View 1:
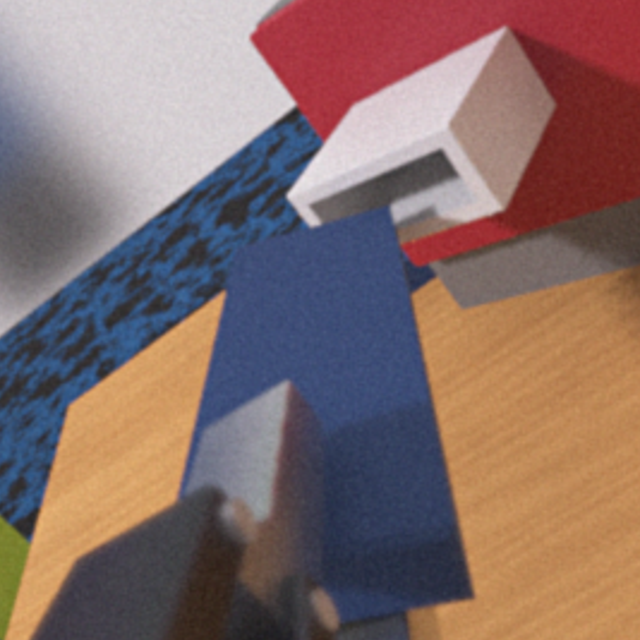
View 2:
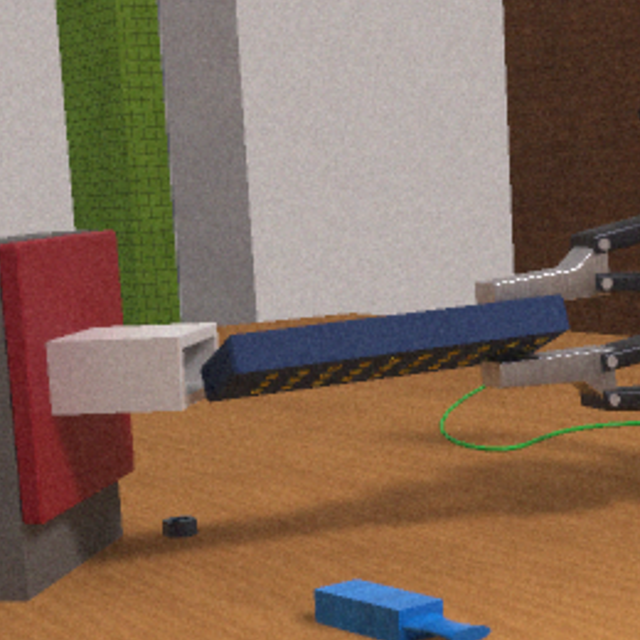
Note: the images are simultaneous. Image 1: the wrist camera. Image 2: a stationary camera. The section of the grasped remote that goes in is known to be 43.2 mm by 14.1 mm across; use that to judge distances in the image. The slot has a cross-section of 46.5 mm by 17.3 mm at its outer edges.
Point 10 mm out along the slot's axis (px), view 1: (373, 225)

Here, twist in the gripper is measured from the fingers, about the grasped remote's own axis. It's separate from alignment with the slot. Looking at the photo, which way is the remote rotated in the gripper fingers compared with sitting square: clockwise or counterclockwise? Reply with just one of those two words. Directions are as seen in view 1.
clockwise

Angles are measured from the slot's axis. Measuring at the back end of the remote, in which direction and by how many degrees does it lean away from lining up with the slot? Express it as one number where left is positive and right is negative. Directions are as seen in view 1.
-12.3°

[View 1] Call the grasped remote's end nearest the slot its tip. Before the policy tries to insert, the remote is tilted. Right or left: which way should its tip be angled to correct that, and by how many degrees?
Right, 12.3 degrees
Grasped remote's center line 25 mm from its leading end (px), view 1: (318, 285)
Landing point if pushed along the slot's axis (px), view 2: (186, 371)
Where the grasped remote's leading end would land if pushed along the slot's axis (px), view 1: (334, 224)
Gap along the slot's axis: 10.9 mm

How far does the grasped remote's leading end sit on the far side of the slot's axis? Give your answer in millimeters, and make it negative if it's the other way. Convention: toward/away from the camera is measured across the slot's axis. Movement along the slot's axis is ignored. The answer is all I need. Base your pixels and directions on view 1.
17.3

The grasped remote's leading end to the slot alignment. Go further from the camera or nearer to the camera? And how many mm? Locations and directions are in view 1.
17.3 mm nearer

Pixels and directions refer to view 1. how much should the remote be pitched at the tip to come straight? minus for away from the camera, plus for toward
+28.7°

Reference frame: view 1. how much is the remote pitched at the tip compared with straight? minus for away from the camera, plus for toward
-28.7°
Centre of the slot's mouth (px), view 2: (200, 364)
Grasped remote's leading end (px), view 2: (216, 370)
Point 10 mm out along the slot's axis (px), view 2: (226, 363)
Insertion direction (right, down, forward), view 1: [0.47, -0.67, 0.57]
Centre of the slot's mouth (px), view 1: (387, 203)
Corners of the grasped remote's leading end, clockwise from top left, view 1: (242, 248), (385, 209), (395, 247), (254, 284)
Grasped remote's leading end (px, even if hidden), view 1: (318, 248)
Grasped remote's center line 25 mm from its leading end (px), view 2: (281, 361)
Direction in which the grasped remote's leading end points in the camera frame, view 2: [-0.92, 0.15, -0.35]
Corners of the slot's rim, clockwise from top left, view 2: (182, 348), (214, 335), (217, 380), (186, 396)

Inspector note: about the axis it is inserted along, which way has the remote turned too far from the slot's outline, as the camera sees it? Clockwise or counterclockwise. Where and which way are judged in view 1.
clockwise

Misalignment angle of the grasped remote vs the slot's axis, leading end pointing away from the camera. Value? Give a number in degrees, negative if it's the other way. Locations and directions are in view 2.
-30.6

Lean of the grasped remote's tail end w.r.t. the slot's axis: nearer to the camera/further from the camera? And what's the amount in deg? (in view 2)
30.6 degrees further
